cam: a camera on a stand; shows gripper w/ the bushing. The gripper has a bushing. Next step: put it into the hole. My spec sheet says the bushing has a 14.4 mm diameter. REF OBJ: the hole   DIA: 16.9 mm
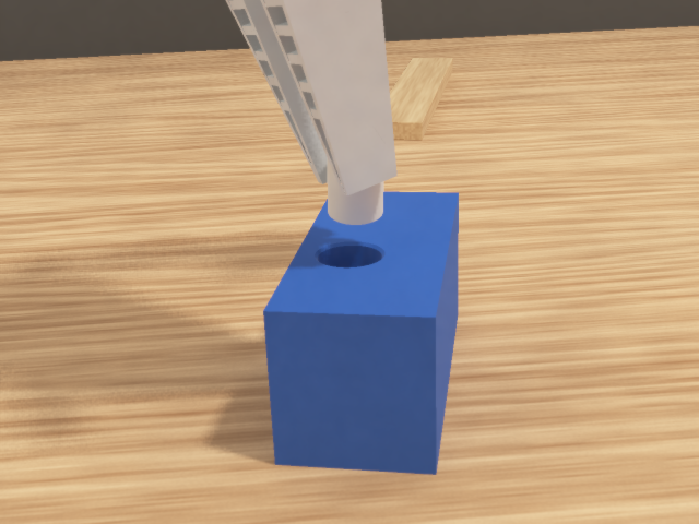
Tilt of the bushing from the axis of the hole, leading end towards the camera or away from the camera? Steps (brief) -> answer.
If it were straight, the bushing would be seen about 71° from end-on
It's seen about 60° from end-on
Its back end leans 71 - 60 = 11° towards the camera, so its leading end points away from the camera
Answer: Away
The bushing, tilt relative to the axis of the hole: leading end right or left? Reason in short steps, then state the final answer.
Leading end at [355, 210]
10 mm back along its center line: [355, 176]
If it were straight, that would be at [354, 173]
The difference has a component of 1.4 px right
At about 3.94 px/mm, that's 1.4 / 3.94 = 0.4 mm
Its back end leans asin(0.4 / 10) = 2° that way, so its leading end points left
Answer: Left
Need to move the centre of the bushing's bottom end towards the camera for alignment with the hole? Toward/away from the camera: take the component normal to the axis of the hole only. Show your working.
Leading end at [355, 210], hole at [349, 254]
Gap along the axis ≈ 11.3 mm
Pushed straight in, it lands at [356, 251]
Its miss has a component of 2.5 px away from the camera
Scale that way ≈ 1.4 px/mm
Offset = 2.5 / 1.4 = 1.8 mm
Answer: Yes
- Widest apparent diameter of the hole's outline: 65 px
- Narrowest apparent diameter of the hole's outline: 24 px
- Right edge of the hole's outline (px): [382, 253]
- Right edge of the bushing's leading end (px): [383, 210]
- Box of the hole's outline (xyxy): [317, 242, 382, 266]
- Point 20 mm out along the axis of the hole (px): [346, 181]
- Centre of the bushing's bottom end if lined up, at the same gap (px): [348, 213]
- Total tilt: 11°
